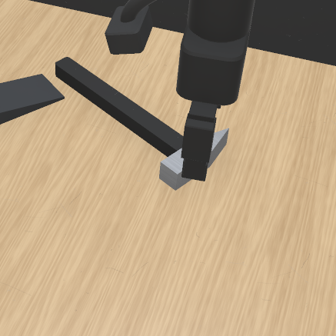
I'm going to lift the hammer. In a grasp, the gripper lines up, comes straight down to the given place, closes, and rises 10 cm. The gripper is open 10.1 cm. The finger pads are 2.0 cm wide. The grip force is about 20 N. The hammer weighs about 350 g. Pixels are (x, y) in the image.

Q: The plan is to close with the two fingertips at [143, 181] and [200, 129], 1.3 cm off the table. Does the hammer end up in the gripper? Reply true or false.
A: true
